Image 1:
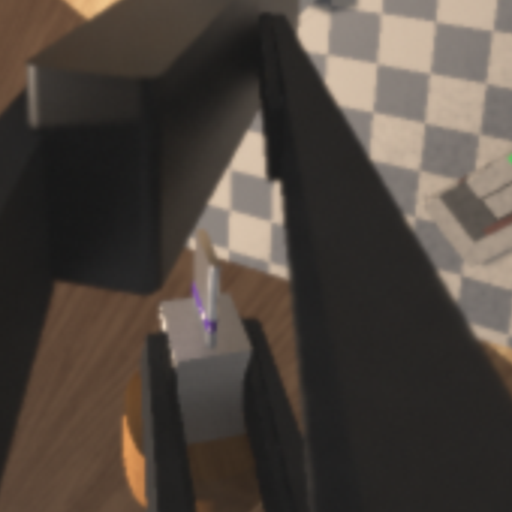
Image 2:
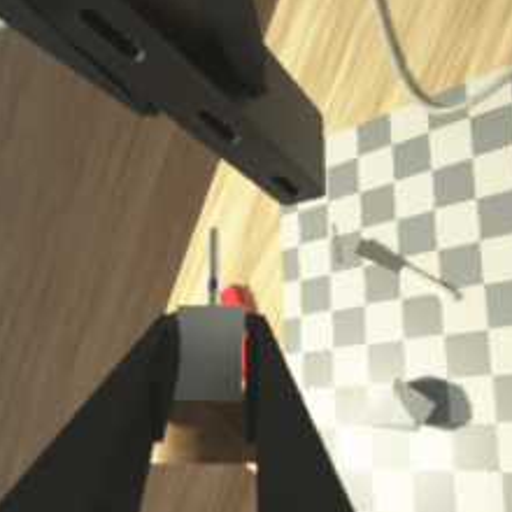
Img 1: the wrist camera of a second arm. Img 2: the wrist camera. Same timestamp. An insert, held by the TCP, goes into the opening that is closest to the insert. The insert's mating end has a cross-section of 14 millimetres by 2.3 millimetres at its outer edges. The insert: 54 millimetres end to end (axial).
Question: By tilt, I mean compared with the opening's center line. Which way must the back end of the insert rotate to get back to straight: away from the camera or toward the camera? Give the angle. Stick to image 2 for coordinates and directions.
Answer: Toward the camera, 4°
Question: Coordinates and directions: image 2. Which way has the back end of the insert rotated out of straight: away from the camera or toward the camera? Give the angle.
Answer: Away from the camera, 4°
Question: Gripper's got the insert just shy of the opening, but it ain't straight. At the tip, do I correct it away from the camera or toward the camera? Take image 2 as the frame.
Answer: Away
